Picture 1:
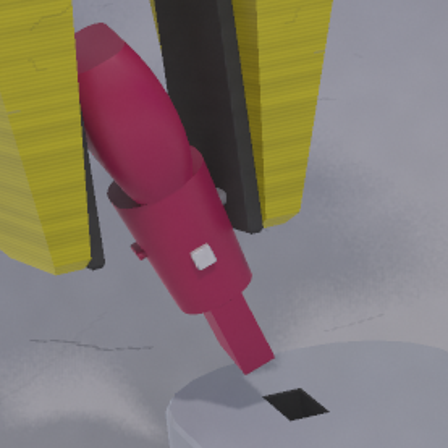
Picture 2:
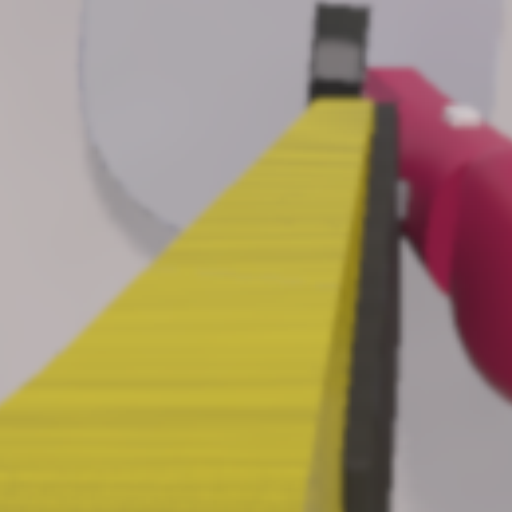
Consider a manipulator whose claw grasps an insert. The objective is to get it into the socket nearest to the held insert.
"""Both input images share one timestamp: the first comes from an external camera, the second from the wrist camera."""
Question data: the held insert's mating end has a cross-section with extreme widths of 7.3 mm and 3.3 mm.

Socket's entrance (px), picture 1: (295, 404)
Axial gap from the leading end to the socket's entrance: 5.4 mm
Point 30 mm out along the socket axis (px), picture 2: (310, 254)
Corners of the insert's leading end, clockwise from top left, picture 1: (221, 347), (251, 330), (276, 358), (245, 376)
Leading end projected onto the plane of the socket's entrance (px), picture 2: (384, 85)
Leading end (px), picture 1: (248, 353)
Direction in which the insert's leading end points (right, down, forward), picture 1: [0.40, 0.79, 0.47]
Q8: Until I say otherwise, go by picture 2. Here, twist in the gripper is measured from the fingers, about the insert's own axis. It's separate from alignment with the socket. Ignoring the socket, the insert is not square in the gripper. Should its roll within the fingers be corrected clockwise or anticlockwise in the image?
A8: Anticlockwise
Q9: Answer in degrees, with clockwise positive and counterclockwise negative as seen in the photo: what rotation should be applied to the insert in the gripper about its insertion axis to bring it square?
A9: -8°
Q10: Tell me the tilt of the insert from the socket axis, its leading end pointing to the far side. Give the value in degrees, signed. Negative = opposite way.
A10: 6
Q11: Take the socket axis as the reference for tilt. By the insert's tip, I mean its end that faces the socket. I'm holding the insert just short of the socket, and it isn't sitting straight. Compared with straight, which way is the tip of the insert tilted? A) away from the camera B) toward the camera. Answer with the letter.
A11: A
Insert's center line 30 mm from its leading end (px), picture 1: (110, 92)
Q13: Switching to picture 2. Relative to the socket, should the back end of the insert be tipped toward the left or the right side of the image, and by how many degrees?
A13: Toward the left side, 21 degrees
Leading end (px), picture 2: (382, 116)
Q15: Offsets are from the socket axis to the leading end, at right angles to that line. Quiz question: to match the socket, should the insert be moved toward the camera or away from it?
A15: Toward it
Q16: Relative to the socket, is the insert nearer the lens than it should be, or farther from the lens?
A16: Farther
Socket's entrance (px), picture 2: (338, 57)
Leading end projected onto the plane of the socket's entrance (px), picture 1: (254, 406)
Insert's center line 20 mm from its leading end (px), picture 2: (494, 224)
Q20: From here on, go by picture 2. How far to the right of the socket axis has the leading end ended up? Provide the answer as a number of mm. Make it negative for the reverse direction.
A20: 3.5
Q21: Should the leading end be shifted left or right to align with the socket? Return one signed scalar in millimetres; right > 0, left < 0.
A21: -3.5
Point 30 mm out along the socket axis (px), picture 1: (262, 98)
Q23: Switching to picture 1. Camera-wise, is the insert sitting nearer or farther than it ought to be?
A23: farther
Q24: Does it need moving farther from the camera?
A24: No.
